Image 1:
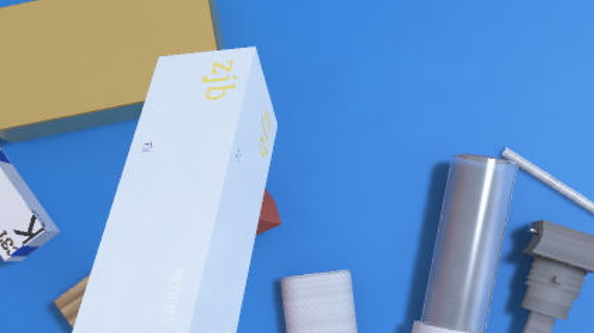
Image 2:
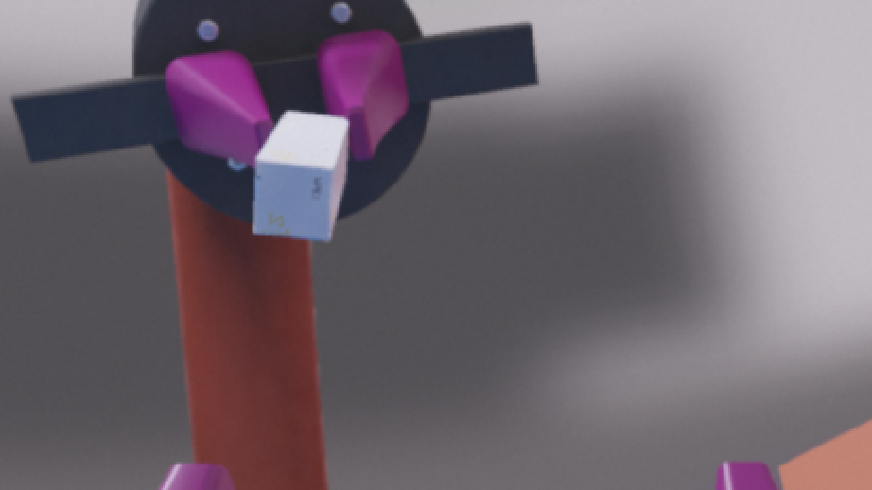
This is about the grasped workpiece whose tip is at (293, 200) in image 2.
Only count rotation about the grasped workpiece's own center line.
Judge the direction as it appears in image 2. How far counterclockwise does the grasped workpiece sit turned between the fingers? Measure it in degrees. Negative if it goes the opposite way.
-14.6

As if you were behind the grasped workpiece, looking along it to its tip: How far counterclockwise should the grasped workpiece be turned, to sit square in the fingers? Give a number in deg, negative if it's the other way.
-14.6

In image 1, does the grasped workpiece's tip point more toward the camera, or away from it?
away

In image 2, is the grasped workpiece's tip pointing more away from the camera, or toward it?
toward
